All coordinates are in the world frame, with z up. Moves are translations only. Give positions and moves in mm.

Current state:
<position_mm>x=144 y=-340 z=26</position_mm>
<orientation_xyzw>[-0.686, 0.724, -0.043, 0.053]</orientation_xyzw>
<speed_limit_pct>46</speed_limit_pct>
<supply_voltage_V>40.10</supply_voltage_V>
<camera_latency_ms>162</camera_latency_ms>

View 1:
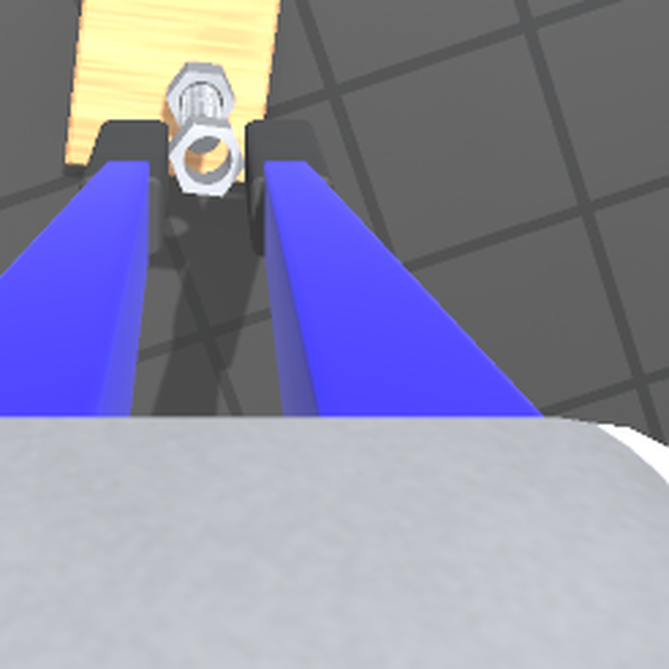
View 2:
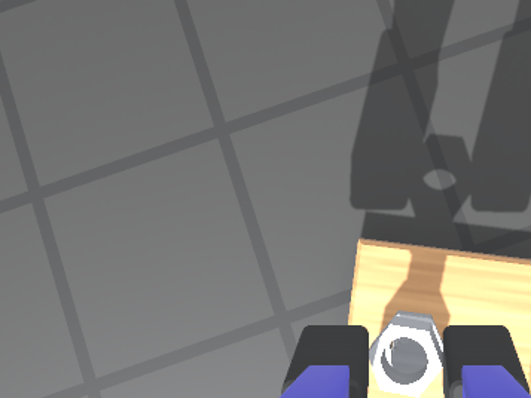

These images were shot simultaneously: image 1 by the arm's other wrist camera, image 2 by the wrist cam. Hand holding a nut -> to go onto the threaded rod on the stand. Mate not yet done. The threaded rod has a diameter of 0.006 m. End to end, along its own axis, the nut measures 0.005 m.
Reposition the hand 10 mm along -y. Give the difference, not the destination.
x=0 y=-10 z=0
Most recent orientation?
[-0.686, 0.724, -0.043, 0.053]
